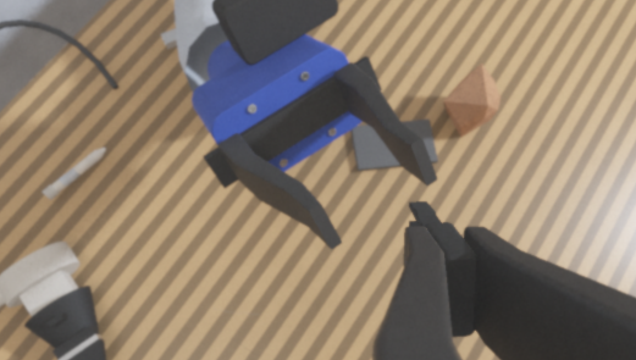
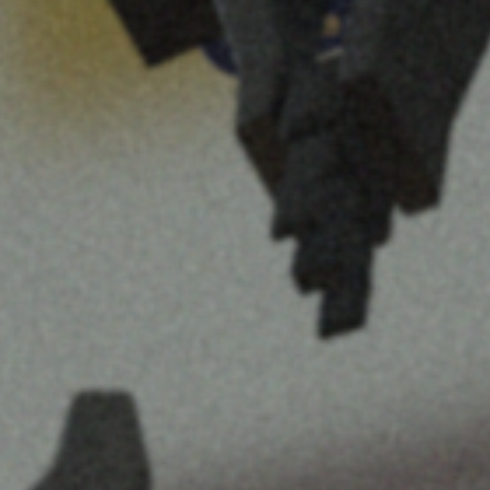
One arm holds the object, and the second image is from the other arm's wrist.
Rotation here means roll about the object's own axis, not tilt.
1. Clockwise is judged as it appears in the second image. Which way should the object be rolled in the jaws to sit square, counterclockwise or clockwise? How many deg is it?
Counterclockwise, 2°
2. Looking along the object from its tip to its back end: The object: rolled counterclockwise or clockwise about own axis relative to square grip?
Clockwise
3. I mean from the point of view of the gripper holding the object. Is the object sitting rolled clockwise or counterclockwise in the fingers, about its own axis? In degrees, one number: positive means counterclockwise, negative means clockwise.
2
